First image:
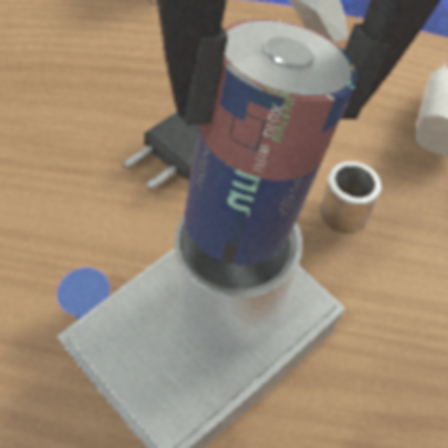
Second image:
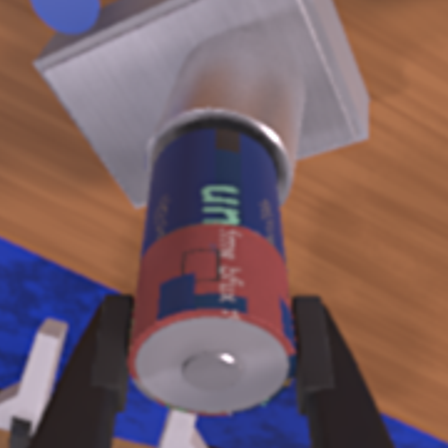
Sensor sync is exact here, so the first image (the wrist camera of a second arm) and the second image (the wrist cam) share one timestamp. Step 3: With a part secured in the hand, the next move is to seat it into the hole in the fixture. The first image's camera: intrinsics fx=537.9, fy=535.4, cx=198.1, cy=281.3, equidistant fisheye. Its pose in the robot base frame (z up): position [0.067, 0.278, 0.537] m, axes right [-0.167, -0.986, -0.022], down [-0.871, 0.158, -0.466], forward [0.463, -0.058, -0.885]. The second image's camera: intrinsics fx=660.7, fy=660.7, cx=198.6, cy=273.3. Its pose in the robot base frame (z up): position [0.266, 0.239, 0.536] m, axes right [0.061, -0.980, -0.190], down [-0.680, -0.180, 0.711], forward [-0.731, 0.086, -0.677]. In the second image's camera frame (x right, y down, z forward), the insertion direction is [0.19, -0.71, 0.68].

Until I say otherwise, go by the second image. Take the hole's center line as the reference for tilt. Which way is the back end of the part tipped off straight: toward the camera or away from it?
The back end is tipped toward the camera.

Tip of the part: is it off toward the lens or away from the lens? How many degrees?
Away from the lens, 4°

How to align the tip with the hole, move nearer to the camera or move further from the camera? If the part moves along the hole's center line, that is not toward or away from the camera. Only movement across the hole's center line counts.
Further

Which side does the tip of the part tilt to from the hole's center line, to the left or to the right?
Left

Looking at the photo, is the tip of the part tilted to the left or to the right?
To the left.

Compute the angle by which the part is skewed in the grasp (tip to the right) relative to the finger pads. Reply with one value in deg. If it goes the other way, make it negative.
0
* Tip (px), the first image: (237, 221)
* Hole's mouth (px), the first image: (238, 239)
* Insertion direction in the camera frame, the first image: [0.02, 0.47, 0.88]
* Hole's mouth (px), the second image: (217, 174)
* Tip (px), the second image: (213, 182)
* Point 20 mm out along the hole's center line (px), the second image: (203, 223)
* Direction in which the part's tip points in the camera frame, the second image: [0.02, -0.69, 0.72]
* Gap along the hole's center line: 6.7 mm
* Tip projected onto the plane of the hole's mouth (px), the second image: (217, 167)
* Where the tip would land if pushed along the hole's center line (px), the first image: (236, 233)
